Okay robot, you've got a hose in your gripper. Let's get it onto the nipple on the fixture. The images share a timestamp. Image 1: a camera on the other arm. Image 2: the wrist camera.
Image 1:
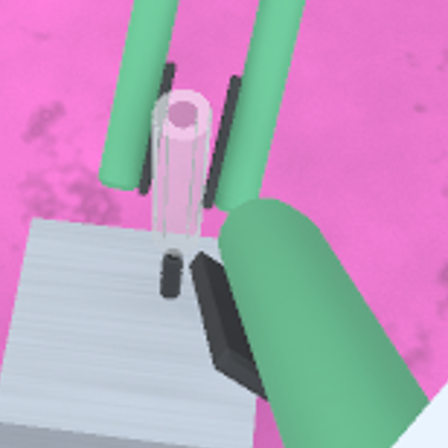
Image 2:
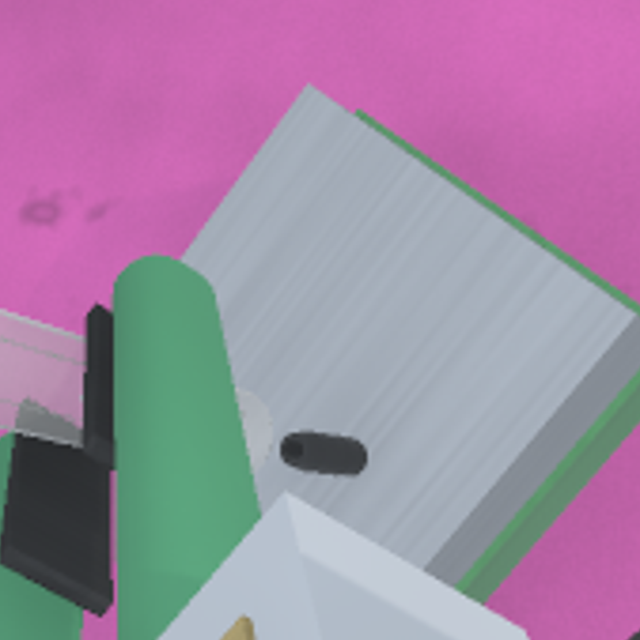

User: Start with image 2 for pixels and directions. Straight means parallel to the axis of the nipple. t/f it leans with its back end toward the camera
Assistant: false
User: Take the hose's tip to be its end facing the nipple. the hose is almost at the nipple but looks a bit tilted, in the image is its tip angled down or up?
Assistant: its tip is angled down.
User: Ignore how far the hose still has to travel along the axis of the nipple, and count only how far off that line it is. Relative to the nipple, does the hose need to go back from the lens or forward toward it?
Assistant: Forward toward the lens, 1 mm.
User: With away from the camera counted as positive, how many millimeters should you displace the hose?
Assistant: -1 mm
